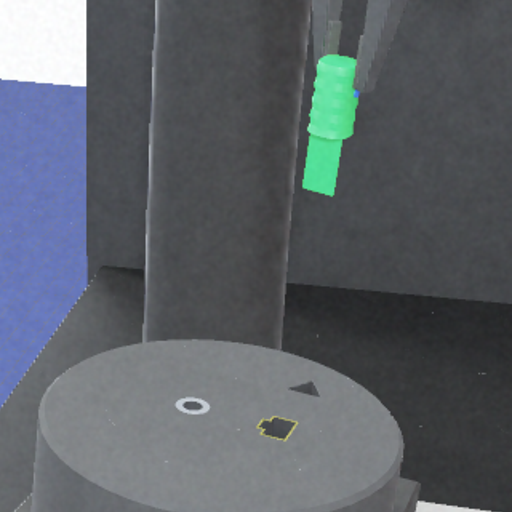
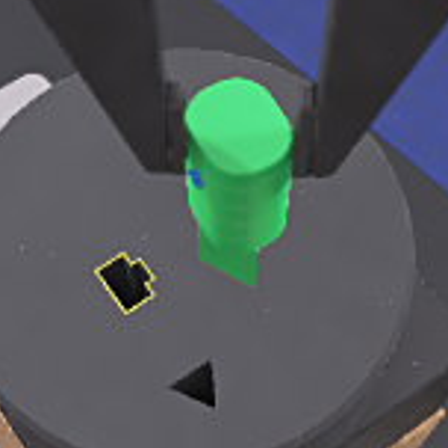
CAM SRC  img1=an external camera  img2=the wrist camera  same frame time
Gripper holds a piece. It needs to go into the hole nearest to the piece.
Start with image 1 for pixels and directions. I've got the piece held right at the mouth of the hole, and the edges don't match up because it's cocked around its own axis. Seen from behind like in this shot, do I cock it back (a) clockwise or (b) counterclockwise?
b
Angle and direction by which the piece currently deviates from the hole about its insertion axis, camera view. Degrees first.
6° clockwise
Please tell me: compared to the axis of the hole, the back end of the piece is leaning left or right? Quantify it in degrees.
0 degrees
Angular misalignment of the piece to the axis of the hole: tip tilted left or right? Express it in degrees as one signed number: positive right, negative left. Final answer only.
0
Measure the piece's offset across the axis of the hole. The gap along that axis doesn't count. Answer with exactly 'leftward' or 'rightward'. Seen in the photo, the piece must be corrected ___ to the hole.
rightward
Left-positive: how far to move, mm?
-4.8 mm
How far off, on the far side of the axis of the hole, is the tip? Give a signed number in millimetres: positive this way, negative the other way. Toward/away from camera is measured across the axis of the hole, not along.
5.5
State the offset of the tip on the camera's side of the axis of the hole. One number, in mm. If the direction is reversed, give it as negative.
-5.5
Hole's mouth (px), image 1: [307, 388]
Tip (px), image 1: [321, 189]
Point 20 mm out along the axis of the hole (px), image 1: [315, 331]
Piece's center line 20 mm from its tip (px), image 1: [331, 126]
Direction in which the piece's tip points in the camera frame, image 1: [-0.17, 0.91, 0.39]
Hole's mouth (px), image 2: [198, 384]
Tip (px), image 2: [236, 260]
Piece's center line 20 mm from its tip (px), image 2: [237, 200]
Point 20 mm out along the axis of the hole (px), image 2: [196, 353]
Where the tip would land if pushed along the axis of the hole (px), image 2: [232, 385]
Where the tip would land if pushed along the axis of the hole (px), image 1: [293, 378]
